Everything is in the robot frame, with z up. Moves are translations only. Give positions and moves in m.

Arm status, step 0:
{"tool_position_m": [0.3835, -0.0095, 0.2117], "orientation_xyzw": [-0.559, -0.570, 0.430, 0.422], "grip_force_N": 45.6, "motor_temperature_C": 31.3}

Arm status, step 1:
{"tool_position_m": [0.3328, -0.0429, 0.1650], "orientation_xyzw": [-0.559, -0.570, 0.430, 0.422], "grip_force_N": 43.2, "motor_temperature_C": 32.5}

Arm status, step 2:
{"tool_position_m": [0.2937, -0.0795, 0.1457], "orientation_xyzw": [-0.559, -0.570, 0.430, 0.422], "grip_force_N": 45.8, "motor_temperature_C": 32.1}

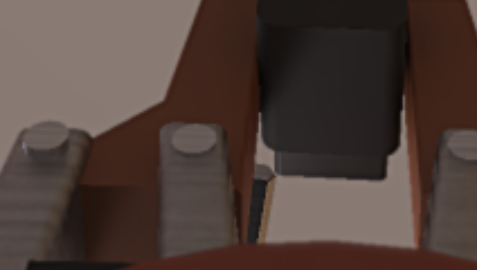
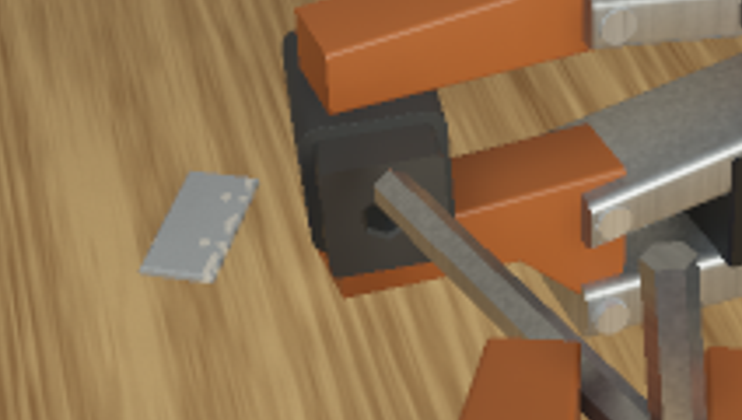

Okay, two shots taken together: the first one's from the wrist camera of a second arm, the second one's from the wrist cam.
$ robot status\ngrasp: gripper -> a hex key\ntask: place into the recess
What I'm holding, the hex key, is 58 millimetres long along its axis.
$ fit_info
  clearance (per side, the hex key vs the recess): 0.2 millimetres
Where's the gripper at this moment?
[0.2937, -0.0795, 0.1457]
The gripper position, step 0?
[0.3835, -0.0095, 0.2117]
